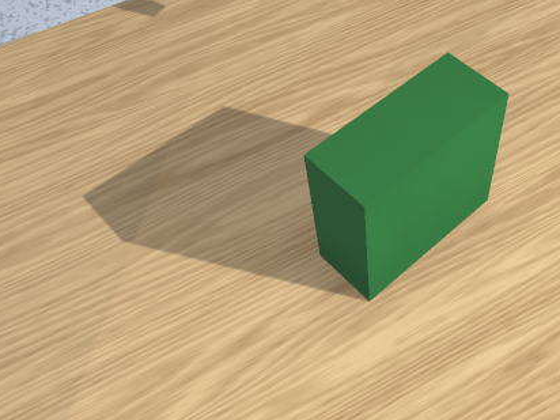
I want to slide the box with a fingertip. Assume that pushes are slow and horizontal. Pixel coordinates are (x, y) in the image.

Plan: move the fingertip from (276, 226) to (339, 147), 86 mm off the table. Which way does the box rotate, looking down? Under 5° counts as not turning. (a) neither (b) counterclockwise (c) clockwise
c
